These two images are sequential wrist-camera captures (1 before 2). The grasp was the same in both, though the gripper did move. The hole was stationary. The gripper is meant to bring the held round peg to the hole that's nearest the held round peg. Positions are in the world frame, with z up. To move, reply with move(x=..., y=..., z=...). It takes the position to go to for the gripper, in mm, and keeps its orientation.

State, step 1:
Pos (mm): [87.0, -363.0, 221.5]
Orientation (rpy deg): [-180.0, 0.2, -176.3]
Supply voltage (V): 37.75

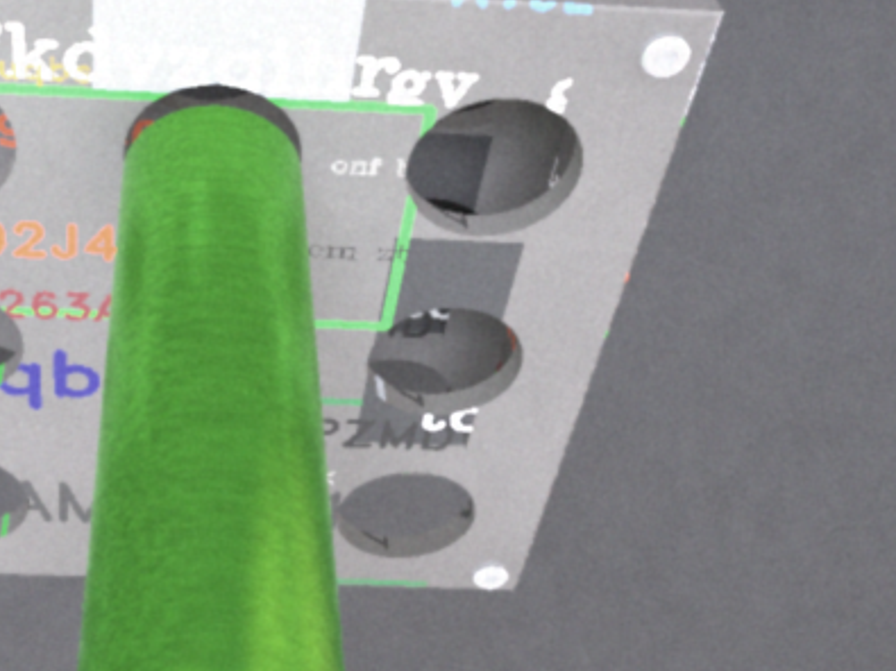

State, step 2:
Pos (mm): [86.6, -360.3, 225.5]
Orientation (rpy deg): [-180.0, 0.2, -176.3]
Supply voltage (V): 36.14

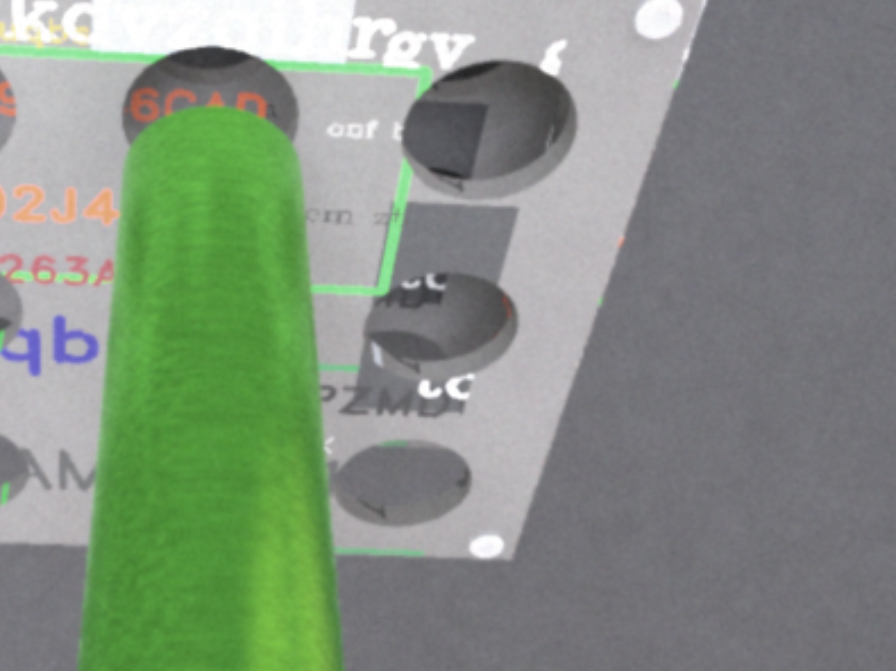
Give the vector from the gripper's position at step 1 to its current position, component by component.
[-0.4, 2.7, 4.0]
